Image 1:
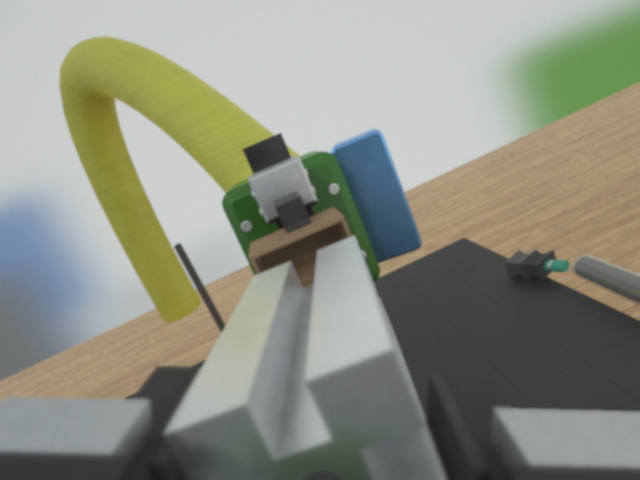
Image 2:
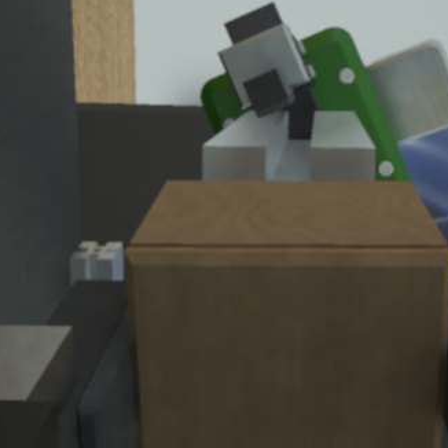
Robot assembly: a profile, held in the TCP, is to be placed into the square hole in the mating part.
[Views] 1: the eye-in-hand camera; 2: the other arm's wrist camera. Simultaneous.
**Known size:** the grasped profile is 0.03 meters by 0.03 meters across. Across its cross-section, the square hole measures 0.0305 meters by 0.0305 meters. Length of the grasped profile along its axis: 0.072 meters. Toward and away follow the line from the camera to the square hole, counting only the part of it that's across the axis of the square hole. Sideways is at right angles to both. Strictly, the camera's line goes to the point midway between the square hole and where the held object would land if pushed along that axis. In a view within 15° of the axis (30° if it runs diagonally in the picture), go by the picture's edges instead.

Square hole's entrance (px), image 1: (316, 281)
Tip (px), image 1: (324, 303)
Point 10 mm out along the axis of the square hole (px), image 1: (319, 291)
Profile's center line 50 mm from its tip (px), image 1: (323, 400)
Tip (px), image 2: (287, 231)
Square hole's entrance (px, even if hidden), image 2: (288, 290)
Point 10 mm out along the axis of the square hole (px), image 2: (288, 259)
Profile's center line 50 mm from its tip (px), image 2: (298, 176)
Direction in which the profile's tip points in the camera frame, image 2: [-0.06, 0.10, -0.99]
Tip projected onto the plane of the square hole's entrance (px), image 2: (287, 290)
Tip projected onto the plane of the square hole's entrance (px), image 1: (316, 282)
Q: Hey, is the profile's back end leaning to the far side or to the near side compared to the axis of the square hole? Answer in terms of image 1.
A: Near side
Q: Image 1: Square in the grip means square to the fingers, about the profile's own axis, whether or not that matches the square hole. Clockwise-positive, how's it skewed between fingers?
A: -24°
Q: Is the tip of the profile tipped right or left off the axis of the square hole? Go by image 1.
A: Right
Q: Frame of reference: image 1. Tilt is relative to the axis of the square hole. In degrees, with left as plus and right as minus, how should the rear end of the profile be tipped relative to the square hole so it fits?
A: -7°
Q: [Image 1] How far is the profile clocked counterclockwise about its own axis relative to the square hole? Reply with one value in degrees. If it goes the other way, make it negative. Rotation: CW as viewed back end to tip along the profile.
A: 0
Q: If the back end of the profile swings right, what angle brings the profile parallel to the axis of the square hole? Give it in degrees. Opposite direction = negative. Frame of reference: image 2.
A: -3
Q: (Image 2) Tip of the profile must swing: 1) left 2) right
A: 2
